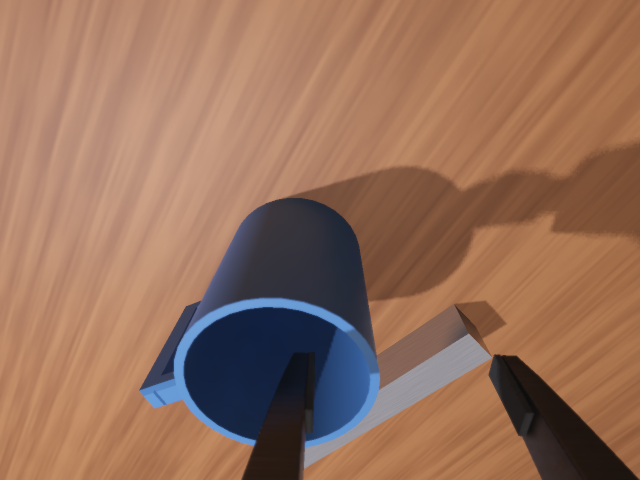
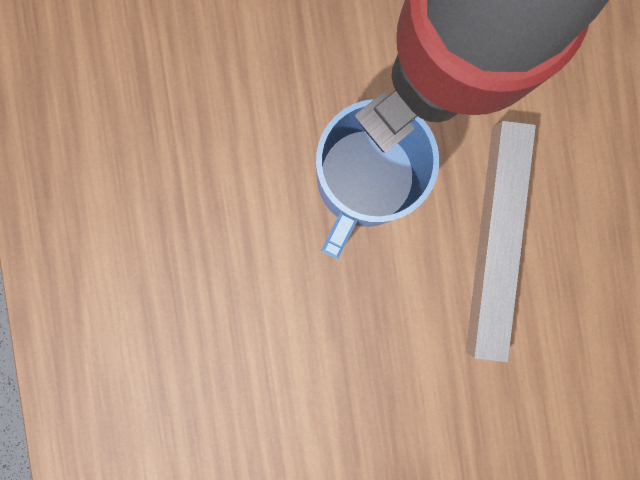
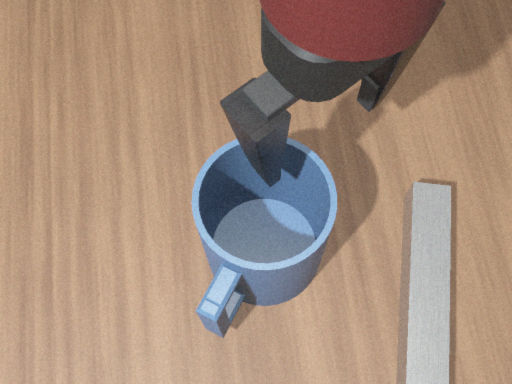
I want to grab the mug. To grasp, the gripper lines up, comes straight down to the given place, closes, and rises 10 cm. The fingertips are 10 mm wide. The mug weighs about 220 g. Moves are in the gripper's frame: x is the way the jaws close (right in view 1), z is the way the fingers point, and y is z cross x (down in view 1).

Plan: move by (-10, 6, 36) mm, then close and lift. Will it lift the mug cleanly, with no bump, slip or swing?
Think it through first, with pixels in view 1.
Open fingertips: (296, 312) and (435, 314)
Their height above the table: 56 mm
Way in: clear.
The fingers overlap it by 38 mm from their tips.
Width at the pads: 4 mm
Once gripped, the pads press on it about 5° from head-on.
Weight: about 220 g
Center of mass: (278, 302), 42 mm horizontally from the middle of where it's gripped
The pads can hold that.
Answer: Yes.
